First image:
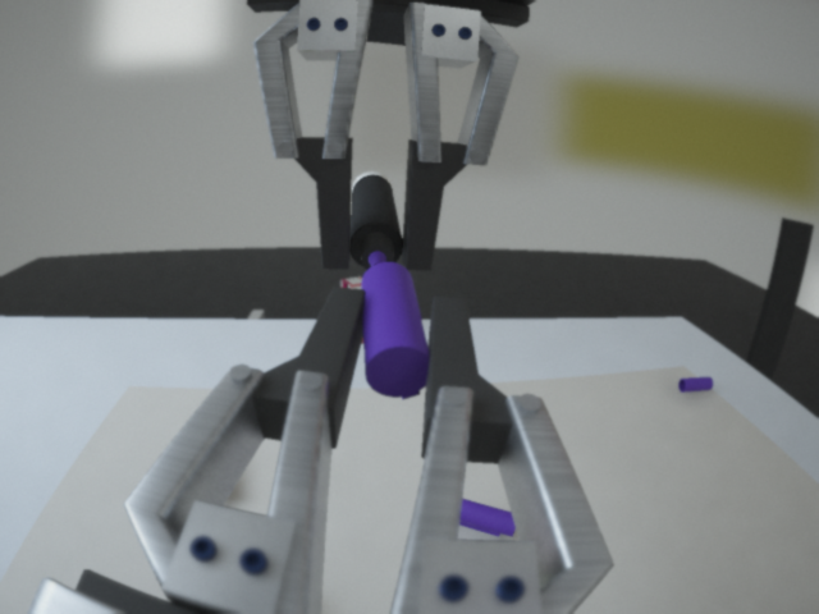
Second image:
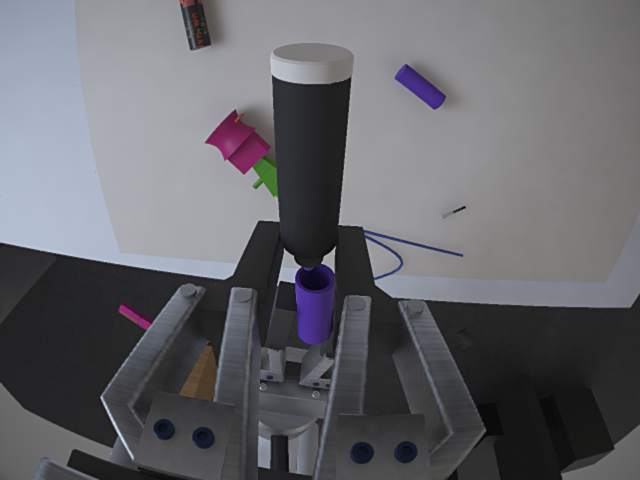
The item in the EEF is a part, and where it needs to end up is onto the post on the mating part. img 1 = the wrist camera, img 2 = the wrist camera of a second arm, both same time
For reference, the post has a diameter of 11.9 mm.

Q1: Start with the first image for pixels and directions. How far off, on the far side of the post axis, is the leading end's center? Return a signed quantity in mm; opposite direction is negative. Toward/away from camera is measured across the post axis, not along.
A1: 1.7
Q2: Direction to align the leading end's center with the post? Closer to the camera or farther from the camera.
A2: closer
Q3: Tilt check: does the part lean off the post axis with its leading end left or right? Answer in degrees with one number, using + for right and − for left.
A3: -1
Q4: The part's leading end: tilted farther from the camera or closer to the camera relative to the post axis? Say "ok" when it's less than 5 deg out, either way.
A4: ok
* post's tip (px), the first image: (378,267)
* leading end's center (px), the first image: (386,284)
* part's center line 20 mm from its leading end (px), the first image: (392,321)
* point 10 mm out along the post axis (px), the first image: (379,283)
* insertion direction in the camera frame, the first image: [-0.10, -0.56, 0.82]
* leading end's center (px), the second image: (315,277)
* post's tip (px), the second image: (308,266)
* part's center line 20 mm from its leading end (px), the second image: (314,306)
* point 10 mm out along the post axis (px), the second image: (308,283)
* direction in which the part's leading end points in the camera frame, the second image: [0.02, -0.71, -0.70]
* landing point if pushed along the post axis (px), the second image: (315,264)
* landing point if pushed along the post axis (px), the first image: (385,271)
